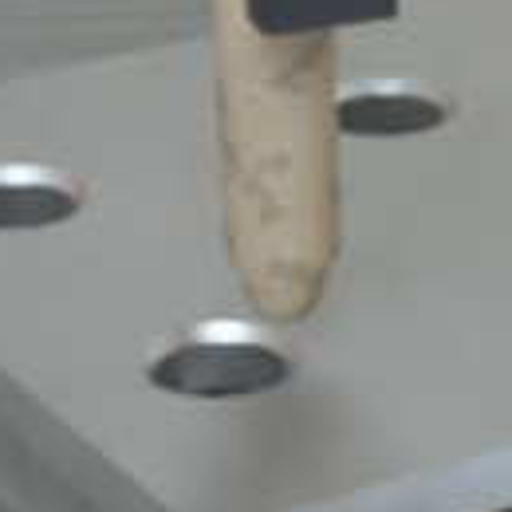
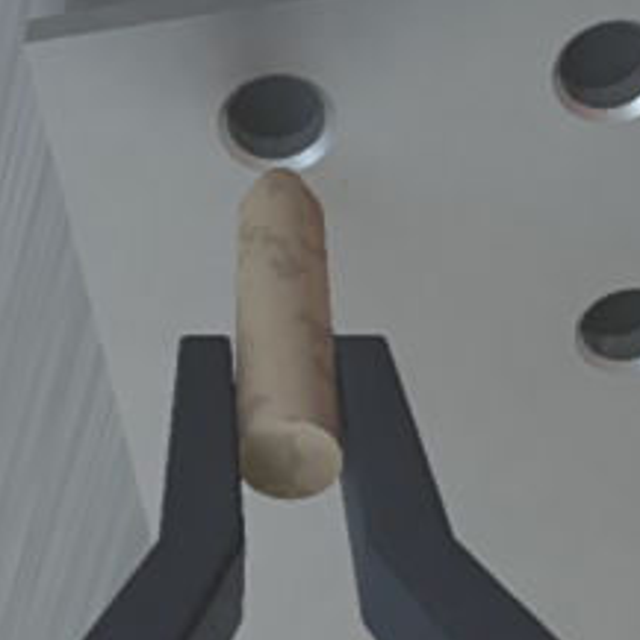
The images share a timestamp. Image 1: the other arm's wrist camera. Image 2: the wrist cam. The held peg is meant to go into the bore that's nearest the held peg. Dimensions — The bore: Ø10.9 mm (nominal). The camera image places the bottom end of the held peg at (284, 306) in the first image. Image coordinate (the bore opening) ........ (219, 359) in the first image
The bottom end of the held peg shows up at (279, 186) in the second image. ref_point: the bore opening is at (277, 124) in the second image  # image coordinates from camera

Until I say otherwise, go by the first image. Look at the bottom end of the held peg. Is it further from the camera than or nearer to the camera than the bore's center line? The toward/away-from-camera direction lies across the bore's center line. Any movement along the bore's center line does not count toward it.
Further
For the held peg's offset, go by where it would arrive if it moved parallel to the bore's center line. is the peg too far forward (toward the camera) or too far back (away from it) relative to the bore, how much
too far back, 1.8 mm
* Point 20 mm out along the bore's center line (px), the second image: (294, 244)
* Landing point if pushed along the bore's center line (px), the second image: (277, 166)
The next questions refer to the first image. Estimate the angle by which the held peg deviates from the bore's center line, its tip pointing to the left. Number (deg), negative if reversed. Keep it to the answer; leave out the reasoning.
+1
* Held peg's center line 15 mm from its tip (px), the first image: (278, 132)
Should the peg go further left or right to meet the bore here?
left
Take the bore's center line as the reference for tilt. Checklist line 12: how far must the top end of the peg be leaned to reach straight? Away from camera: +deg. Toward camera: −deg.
4°
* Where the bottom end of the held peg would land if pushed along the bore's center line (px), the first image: (286, 346)
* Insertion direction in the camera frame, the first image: [-0.02, 0.83, 0.56]
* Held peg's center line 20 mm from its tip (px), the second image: (283, 314)
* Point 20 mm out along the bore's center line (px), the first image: (204, 120)
